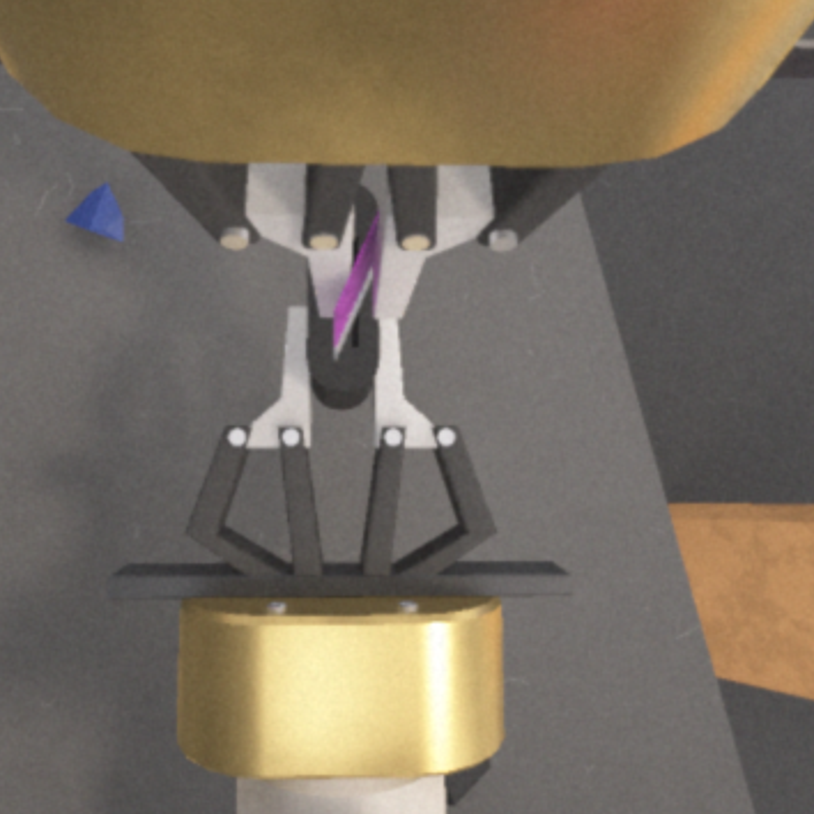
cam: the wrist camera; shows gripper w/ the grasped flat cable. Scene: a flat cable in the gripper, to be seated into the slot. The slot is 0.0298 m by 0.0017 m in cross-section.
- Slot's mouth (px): (354, 290)
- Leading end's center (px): (358, 305)
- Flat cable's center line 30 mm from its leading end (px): (363, 256)
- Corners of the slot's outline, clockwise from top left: (351, 235), (357, 236), (358, 347), (351, 347)
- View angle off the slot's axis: 16 degrees
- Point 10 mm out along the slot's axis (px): (355, 279)
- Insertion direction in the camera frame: [-0.03, 0.22, 0.98]
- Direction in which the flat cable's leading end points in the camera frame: [-0.03, 0.29, 0.96]
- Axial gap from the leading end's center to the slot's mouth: 12 mm
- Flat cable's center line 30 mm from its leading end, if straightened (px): (362, 267)
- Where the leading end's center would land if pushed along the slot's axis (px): (356, 316)
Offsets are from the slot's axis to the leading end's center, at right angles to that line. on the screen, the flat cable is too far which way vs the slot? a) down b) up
a
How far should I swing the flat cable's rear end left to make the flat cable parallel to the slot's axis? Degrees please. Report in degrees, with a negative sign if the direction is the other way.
0
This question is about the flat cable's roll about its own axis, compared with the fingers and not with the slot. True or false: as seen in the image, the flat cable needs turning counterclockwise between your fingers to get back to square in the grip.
True
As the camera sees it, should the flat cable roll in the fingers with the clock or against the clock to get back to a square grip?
against the clock
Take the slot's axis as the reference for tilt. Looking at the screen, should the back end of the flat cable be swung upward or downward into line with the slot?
downward
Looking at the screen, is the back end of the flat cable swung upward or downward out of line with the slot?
upward
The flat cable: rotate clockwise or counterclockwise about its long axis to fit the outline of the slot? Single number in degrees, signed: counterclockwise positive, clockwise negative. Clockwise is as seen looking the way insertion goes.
23
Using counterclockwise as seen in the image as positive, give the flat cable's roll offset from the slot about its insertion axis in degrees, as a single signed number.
-23
